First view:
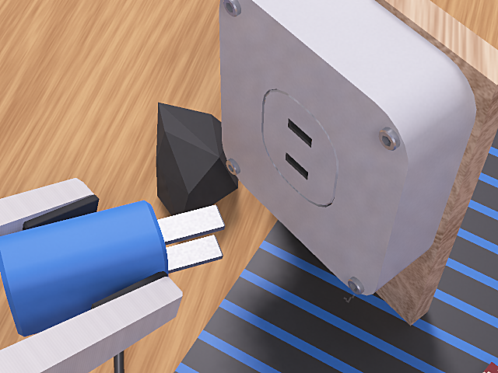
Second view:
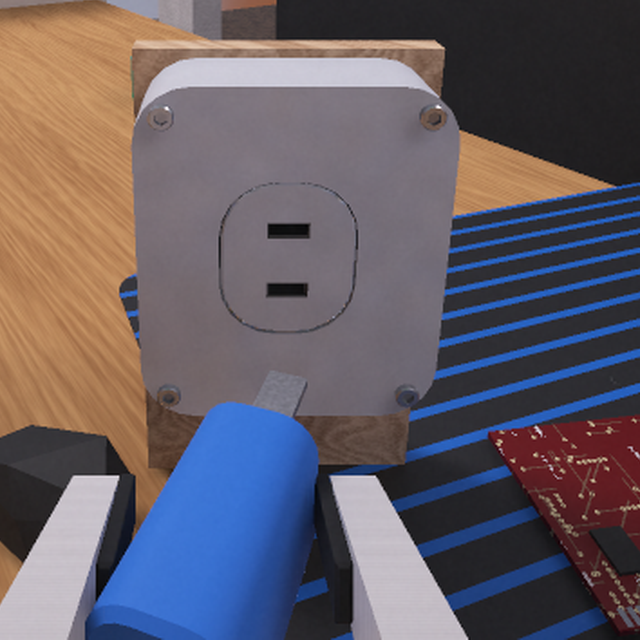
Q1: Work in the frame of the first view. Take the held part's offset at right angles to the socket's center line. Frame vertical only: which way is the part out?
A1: Toward the bottom
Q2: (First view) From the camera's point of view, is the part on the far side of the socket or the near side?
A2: The far side
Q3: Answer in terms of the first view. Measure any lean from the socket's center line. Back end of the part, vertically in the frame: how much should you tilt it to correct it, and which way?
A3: 19°, down
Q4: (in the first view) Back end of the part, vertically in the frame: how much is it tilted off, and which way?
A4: 19°, up
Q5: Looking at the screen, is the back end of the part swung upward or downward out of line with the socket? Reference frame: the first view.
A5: upward
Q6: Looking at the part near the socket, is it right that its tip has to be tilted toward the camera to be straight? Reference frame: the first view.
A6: No
